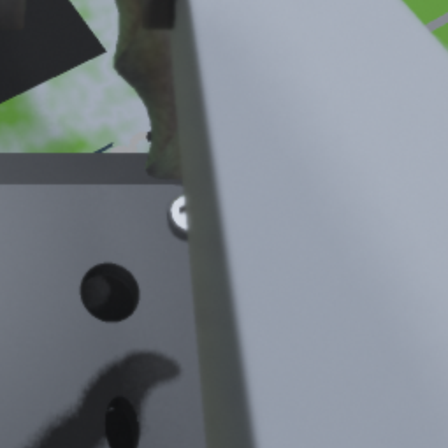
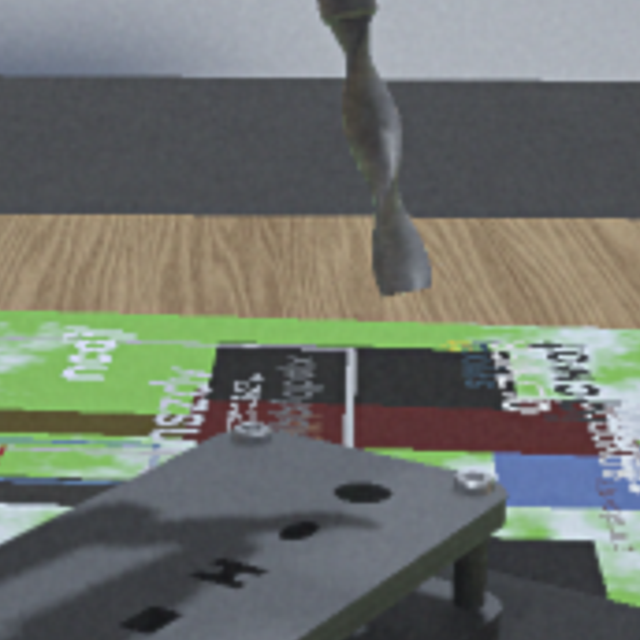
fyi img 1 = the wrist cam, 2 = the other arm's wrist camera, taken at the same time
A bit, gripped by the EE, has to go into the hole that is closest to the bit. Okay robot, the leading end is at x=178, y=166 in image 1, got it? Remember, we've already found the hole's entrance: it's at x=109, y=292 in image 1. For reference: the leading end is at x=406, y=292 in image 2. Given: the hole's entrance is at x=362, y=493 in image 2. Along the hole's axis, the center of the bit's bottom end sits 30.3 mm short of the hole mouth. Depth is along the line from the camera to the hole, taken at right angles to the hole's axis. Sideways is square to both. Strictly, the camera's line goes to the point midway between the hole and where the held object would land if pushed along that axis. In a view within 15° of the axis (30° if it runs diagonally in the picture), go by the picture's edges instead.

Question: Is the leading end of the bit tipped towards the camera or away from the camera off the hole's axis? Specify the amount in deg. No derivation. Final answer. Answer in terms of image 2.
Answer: 16.5 deg towards
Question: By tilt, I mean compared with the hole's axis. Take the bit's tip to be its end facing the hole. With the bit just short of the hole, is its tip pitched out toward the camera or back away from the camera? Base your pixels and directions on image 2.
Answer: Out toward the camera
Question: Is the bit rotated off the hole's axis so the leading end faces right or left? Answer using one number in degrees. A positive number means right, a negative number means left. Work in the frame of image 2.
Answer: 13.4
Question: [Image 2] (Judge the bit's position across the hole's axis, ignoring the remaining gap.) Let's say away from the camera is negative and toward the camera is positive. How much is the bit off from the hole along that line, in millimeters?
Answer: -1.2 mm
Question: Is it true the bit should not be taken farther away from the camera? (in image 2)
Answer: Yes
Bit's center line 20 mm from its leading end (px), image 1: x=150, y=66
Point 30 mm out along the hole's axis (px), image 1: x=148, y=193
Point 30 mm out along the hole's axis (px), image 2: x=368, y=295
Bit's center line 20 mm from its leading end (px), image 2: x=378, y=155
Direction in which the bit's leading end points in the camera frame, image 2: [0.20, 0.98, -0.05]
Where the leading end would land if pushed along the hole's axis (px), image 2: x=399, y=491
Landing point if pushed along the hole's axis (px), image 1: x=136, y=267
